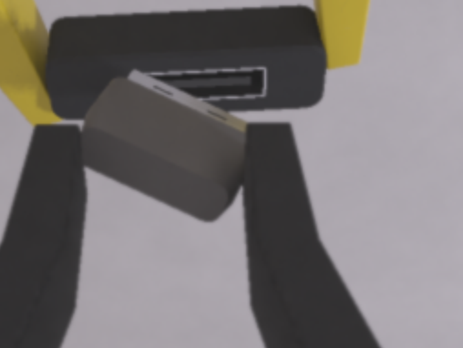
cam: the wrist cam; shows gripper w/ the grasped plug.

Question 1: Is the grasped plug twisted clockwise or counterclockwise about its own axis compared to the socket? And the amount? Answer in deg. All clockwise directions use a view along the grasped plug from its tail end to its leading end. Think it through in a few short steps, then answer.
Across its leading end, its midline runs from (128, 82) to (247, 137)
Matched to the socket, that would run from (125, 102) to (252, 118)
So it's rolled about 20° clockwise
=> Clockwise, 20 degrees

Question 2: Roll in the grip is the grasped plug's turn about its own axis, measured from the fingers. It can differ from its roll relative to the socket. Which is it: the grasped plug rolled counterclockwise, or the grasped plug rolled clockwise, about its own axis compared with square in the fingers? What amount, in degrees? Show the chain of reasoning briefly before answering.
Across its leading end, its midline runs from (128, 82) to (247, 137)
Square in the fingers, that would run from (125, 102) to (252, 117)
So it's rolled about 20° clockwise
=> Clockwise, 20 degrees

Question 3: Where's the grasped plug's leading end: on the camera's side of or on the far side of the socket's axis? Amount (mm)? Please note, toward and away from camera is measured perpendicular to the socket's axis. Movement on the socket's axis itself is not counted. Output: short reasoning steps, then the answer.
Leading end at (188, 110), socket at (202, 85)
Gap along the axis ≈ 14.1 mm
Pushed straight in, it lands at (184, 67)
Its miss has a component of 19.5 px towards the camera
Scale that way ≈ 3.73 px/mm
Offset = 19.5 / 3.73 = 5.2 mm
=> Camera's side, 5.2 mm

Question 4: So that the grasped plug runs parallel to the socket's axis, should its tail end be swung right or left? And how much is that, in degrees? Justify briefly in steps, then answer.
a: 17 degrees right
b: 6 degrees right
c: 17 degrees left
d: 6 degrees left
Leading end at (188, 110)
20 mm back along its center line: (159, 160)
If it were straight, that would be at (193, 180)
The difference has a component of 31.8 px left
At about 5.49 px/mm, that's 31.8 / 5.49 = 5.8 mm
Its tail end leans asin(5.8 / 20) = 17° that way, so its leading end points right
=> a

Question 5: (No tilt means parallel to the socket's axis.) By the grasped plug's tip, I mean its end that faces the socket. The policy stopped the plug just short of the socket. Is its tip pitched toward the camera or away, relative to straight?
Its tip is pitched away from the camera.

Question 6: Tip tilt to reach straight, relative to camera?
13° toward the camera.
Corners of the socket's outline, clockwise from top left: (139, 75), (264, 68), (263, 95), (142, 101)
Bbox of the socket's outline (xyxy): [139, 68, 264, 101]
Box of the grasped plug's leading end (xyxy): [123, 68, 254, 150]
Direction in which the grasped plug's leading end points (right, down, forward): [0.26, -0.52, 0.82]
